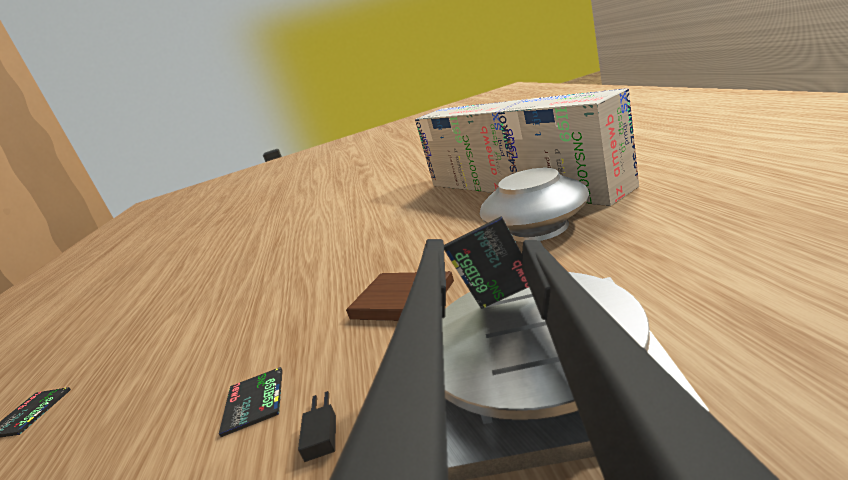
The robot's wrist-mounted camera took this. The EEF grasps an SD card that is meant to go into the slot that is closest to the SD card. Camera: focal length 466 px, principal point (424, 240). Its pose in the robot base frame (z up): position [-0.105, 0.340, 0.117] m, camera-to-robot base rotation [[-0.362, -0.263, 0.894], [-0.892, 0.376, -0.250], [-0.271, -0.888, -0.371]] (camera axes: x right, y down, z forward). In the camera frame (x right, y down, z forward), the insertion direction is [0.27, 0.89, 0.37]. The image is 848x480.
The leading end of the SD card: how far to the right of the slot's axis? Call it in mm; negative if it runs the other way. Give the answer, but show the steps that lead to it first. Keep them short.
Lower end at (508, 295), slot at (511, 300)
Gap along the axis ≈ 3.0 mm
Pushed straight in, it lands at (510, 301)
Its miss has a component of 1.5 px to the left
Scale that way ≈ 2.58 px/mm
Offset = 1.5 / 2.58 = 0.6 mm
Answer: -0.6
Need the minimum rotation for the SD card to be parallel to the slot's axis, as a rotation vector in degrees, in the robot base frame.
[15, 0, 0]
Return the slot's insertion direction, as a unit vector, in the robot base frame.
[0.00, 0.00, -1.00]
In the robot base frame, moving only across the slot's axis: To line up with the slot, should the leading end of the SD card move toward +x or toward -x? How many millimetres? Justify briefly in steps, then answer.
Move to the right ≈ 0.6 mm, along [-0.42, -0.91, 0.00]
Move away from the viewer ≈ 1.1 mm, along [0.91, -0.42, 0.00]
x: 0.6 × -0.42 + 1.1 × 0.91 = 0.7 mm
Answer: +x, 0.7 mm
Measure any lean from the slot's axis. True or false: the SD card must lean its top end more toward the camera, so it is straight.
False
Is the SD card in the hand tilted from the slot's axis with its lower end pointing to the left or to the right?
right
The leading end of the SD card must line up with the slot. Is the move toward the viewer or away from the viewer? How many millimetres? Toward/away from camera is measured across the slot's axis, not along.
away, 1.1 mm
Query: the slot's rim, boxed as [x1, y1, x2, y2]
[480, 291, 542, 308]
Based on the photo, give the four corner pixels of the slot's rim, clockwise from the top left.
(480, 305), (541, 291), (542, 294), (481, 308)
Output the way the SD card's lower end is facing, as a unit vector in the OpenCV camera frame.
[0.49, 0.76, 0.42]
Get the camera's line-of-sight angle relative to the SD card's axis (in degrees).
54 degrees
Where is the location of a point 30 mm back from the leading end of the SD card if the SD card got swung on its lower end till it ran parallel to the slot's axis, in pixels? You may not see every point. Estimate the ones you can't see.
(491, 225)
